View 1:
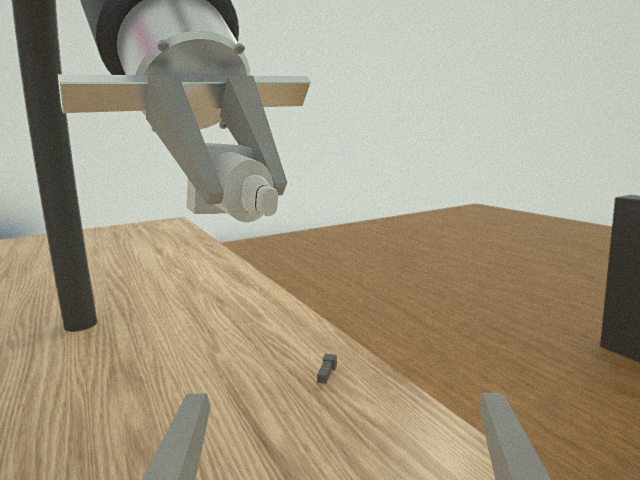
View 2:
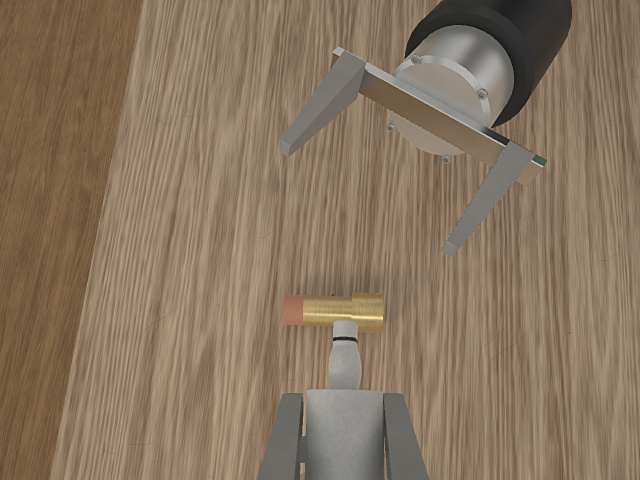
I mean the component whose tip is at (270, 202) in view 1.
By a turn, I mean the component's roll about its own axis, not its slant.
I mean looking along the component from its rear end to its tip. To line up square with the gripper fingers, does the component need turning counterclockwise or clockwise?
clockwise
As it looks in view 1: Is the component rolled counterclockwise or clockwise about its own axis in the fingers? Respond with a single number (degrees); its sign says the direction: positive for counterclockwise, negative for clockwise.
-7
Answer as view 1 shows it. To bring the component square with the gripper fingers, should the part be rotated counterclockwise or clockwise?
counterclockwise
